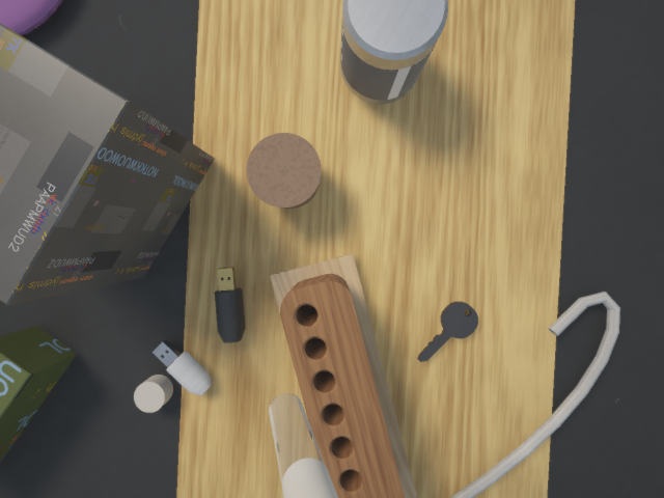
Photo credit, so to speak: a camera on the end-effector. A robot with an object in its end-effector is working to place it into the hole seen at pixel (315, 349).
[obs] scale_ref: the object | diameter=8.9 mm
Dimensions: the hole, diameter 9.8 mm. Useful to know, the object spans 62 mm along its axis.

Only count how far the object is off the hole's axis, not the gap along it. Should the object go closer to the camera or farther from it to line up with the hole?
Farther

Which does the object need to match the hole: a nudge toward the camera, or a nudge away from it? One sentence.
It needs a nudge away from the camera.

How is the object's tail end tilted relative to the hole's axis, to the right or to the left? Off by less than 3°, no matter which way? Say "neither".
right

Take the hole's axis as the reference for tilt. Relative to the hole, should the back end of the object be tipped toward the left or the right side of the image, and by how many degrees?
Toward the left side, 14 degrees
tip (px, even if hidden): (285, 408)
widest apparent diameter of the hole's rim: 22 px
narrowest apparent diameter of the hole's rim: 22 px
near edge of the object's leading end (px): (288, 393)
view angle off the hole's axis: 16°
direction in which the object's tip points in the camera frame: [-0.24, -0.03, 0.97]
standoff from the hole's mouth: 68.1 mm
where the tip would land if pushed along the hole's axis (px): (304, 340)
